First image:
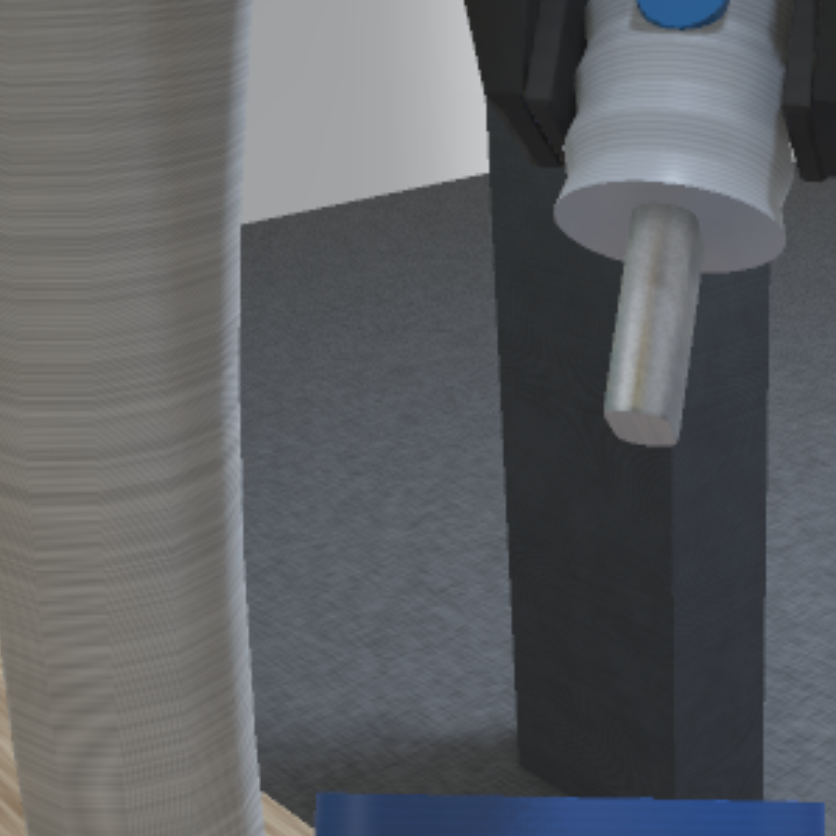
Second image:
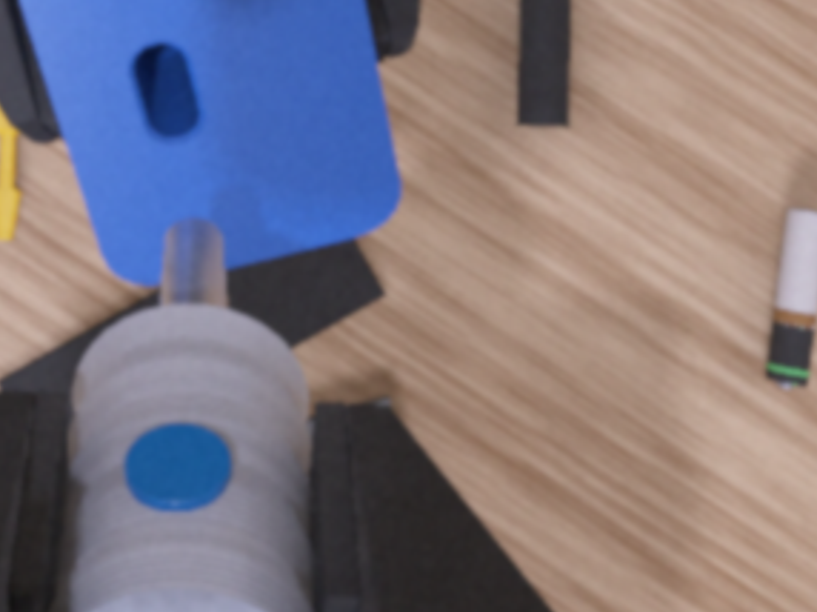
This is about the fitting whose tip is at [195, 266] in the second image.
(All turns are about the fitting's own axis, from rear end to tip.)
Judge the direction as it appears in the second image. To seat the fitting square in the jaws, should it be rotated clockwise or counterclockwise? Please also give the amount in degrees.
Clockwise, 4°
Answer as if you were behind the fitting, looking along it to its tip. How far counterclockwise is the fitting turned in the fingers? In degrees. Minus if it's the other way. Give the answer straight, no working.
4
